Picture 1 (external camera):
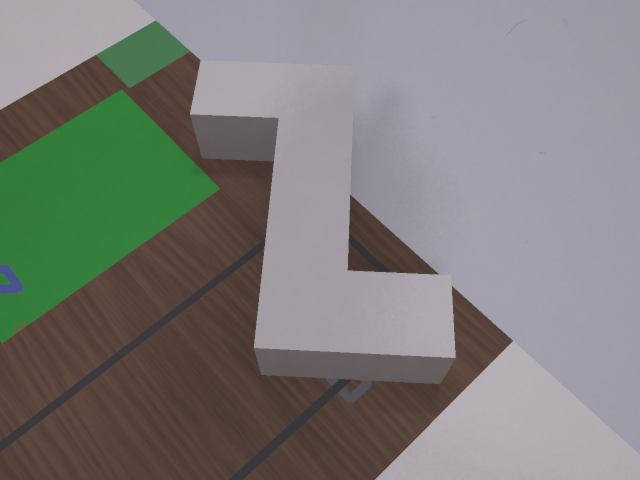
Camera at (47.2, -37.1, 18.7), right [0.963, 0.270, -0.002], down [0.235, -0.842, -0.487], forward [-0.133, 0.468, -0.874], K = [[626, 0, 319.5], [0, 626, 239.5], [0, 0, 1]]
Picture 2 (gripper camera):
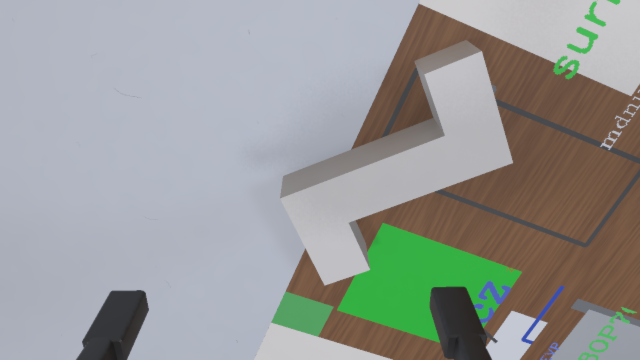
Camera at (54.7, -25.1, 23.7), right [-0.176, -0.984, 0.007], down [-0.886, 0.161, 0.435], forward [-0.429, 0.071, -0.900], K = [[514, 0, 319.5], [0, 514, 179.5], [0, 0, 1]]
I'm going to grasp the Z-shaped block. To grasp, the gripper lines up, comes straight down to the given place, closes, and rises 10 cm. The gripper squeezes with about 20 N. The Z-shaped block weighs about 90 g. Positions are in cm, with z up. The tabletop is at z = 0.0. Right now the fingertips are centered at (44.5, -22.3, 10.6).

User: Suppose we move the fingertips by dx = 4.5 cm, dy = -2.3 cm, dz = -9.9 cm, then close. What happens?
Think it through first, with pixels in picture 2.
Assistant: Open fingertips: (229, 73) and (428, 71)
Their height above the table: 0.7 cm
Way in: a finger hits the Z-shaped block at (439, 91).
Answer: A finger hits the Z-shaped block on the way in.

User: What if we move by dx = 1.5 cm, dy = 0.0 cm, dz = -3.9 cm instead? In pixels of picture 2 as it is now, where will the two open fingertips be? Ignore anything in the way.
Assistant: (165, 201) and (405, 199)

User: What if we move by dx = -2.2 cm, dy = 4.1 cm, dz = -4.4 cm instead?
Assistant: (100, 287) and (314, 285)

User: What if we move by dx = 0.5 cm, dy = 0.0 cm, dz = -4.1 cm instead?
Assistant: (174, 221) and (407, 218)

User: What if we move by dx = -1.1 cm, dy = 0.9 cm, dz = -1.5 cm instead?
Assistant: (146, 301) and (398, 298)
